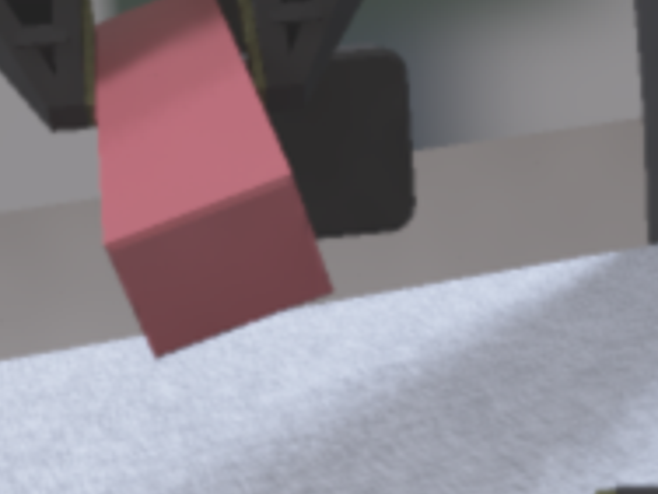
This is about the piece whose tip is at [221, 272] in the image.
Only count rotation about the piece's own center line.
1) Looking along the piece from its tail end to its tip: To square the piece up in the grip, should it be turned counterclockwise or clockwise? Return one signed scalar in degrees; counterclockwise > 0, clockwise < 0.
+16
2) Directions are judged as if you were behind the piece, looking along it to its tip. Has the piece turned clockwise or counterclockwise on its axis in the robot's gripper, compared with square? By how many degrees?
clockwise, 16°
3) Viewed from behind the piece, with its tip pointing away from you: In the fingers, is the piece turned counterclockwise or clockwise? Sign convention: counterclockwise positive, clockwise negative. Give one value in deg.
-16
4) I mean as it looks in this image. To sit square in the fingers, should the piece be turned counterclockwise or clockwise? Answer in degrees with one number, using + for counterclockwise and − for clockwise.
-16
